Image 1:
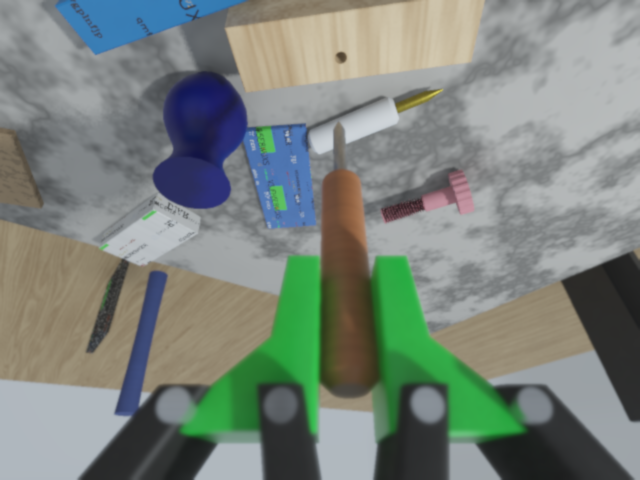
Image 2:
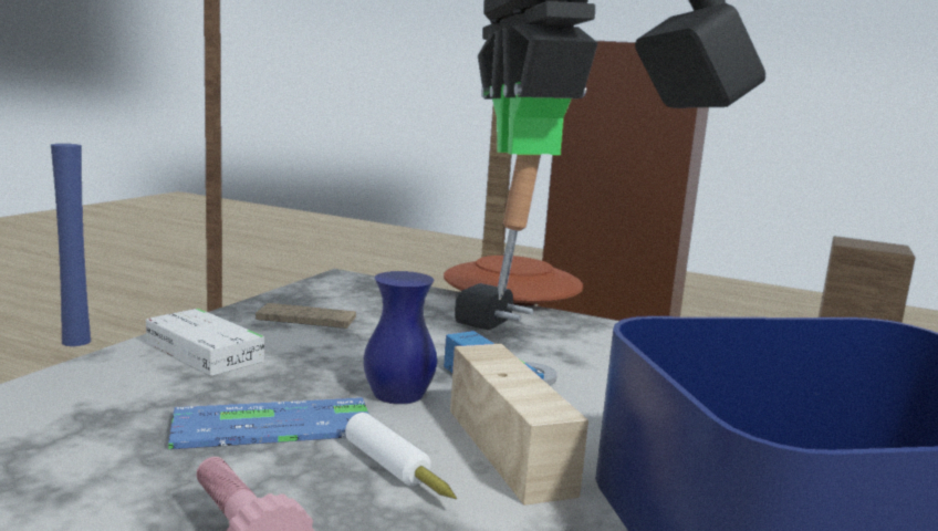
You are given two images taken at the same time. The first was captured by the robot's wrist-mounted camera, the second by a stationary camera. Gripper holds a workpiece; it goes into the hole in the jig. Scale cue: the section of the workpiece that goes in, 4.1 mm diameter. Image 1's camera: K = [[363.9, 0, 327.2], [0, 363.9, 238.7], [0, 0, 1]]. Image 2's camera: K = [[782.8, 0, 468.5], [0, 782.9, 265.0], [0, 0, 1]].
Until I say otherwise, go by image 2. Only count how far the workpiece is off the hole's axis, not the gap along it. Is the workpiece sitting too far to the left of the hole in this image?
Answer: Yes
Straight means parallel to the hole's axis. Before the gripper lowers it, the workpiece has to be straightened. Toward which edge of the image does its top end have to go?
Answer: Left
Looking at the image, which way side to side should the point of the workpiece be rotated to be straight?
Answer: Right
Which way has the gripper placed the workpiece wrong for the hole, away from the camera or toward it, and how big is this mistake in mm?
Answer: Away from the camera, 2.4 mm.
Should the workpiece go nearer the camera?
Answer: Yes
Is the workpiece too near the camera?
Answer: No
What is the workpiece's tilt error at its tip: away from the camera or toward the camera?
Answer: The tip is off by 6.0° toward the camera.
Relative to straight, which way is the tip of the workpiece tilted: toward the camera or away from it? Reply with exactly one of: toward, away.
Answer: toward
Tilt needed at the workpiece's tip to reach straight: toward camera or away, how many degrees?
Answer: Away, 6.0°
